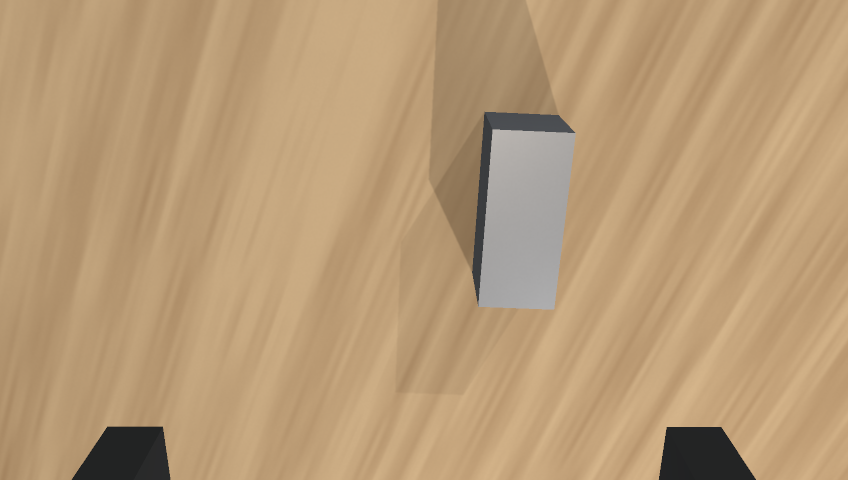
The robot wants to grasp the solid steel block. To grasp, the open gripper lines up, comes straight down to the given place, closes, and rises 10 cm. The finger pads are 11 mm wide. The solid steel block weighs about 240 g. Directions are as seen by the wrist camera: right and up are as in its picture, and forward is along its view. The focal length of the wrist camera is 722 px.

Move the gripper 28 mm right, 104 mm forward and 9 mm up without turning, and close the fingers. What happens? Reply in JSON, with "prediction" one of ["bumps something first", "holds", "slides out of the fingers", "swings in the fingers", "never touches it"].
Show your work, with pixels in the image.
Open fingertips: (376, 325) and (642, 325)
Their height above the table: 14 mm
Way in: clear.
Between the pads: nothing. They close 5 mm to the side of it.
Answer: {"prediction": "never touches it"}
